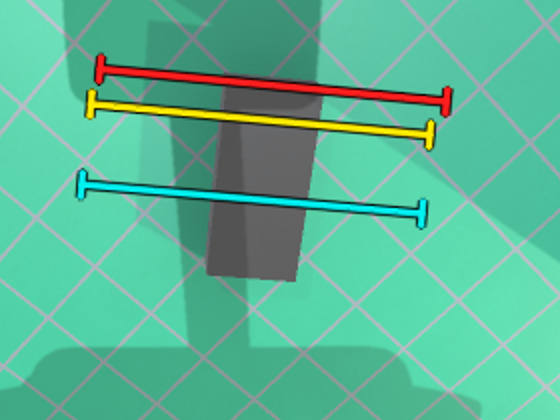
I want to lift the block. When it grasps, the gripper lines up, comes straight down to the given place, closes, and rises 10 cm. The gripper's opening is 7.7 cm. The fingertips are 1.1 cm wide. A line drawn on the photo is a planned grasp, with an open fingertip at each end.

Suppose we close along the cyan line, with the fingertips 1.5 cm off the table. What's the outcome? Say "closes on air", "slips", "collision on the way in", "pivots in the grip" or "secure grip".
closes on air
